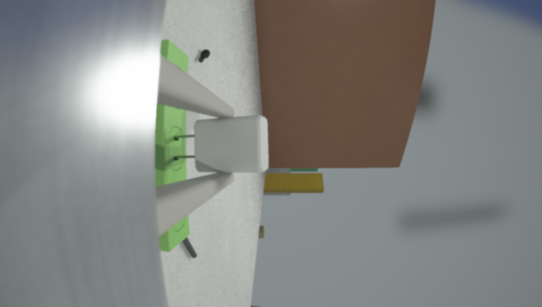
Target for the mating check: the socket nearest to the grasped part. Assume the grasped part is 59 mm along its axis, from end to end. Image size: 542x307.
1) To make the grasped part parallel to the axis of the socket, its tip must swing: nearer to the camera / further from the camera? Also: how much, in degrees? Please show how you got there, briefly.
If it were straight, the grasped part would be seen about 65° from end-on
It's seen about 54° from end-on
Its rear end leans 65 - 54 = 11° nearer to the camera, so its tip points further from the camera
So: nearer, 11 degrees
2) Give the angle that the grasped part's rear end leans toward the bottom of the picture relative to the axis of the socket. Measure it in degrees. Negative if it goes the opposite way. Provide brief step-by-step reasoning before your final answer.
Tip at (177, 146)
50 mm back along its center line: (249, 144)
If it were straight, that would be at (254, 146)
The difference has a component of 2.1 px toward the top of the picture
At about 1.73 px/mm, that's 2.1 / 1.73 = 1.2 mm
Its rear end leans asin(1.2 / 50) = 1° that way, so its tip points toward the bottom of the picture
So: -1
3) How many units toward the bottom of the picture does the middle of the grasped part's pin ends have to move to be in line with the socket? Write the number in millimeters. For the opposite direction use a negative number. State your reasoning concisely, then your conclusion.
Tip at (177, 146), socket at (176, 148)
Gap along the axis ≈ 0.9 mm
Pushed straight in, it lands at (175, 147)
Its miss has a component of 1.5 px toward the top of the picture
Scale that way ≈ 1.56 px/mm
Offset = 1.5 / 1.56 = 1.0 mm
So: 1.0
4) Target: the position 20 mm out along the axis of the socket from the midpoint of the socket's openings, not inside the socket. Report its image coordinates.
(205, 148)
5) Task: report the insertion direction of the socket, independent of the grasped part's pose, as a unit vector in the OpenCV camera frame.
[-1.00, 0.00, 0.08]
